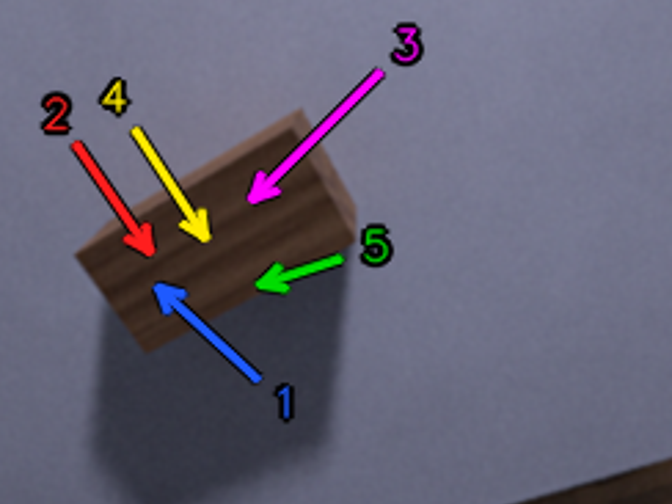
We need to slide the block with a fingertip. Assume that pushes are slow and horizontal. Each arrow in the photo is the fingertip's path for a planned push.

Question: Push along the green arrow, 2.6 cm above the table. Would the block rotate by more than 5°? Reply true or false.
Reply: false
